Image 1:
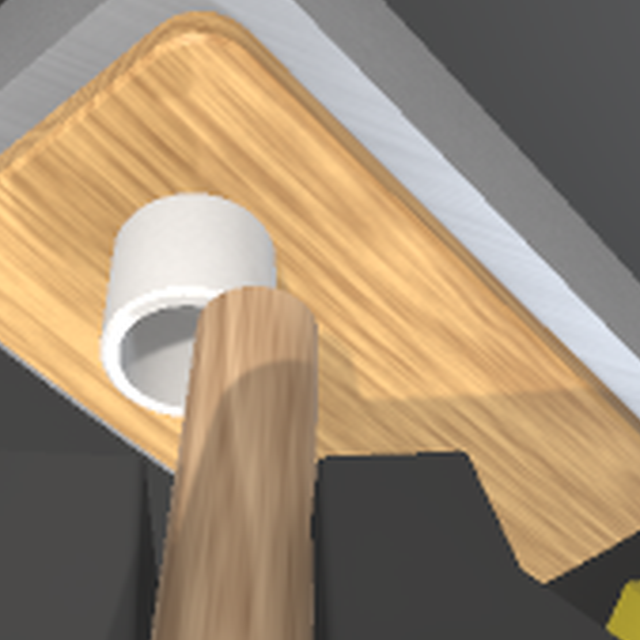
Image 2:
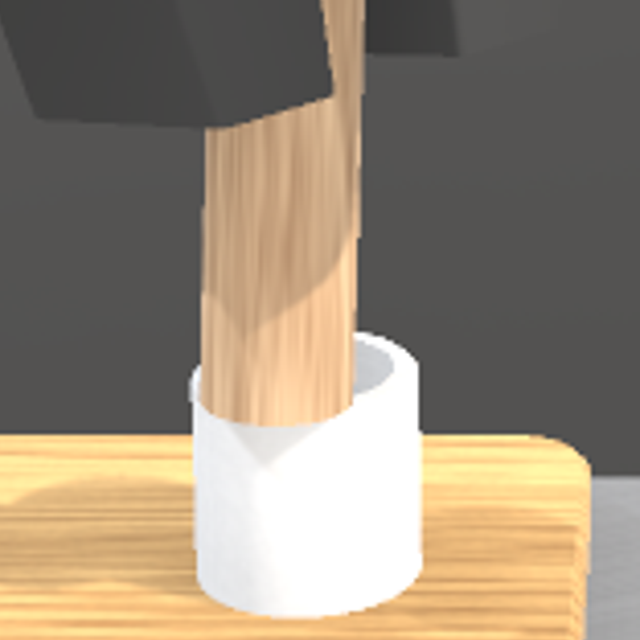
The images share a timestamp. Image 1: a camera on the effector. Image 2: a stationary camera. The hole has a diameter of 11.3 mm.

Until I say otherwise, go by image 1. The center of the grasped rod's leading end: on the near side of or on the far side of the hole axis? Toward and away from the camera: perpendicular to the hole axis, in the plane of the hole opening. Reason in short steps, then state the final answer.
Image 1: tip at (257, 332), hole at (189, 358)
Image 2: tip at (276, 399), hole at (305, 368)
Let g be the gap along the axis, d the offset away from image 1's camera, and s the offset to the right in image 1
s ≈ 5.2 mm
In image 1 it looks -2.3 mm out along the axis: 0.68 g + 0.74 d - 0.03 s = -2.3
In image 2 it looks -1.8 mm out along the axis: 0.93 g + 0.28 d - 0.24 s = -1.8
Solving: g = 0.4 mm, d = -3.3 mm
Final answer: near side
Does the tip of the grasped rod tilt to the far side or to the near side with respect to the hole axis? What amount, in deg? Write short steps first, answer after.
Tip at (257, 332)
20 mm back along its center line: (241, 531)
If it were straight, that would be at (262, 531)
The difference has a component of 1.1 px to the far side
At about 9.4 px/mm, that's 1.1 / 9.4 = 0.1 mm
Its rear end leans asin(0.1 / 20) = 0° that way
Final answer: 0°
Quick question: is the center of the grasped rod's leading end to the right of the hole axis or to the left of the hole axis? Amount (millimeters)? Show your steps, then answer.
Tip at (257, 332), hole at (189, 358)
Gap along the axis ≈ 0.5 mm
Pushed straight in, it lands at (257, 328)
Its miss has a component of 67.1 px right
Scale that way ≈ 12.82 px/mm
Offset = 67.1 / 12.82 = 5.2 mm
Final answer: 5.2 mm right
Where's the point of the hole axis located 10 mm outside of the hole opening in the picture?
(185, 449)
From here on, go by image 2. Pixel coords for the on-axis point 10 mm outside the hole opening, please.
(301, 216)
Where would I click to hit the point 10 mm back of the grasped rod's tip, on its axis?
(280, 240)
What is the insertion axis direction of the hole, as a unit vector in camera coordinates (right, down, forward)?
[0.01, 0.99, 0.16]
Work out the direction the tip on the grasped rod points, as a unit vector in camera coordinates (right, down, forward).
[-0.04, 0.99, 0.10]
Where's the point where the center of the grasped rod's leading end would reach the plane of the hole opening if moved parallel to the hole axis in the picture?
(276, 406)
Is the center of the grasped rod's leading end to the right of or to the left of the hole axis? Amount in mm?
1.8 mm left
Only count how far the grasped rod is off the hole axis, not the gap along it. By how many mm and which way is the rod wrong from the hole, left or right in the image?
1.8 mm left
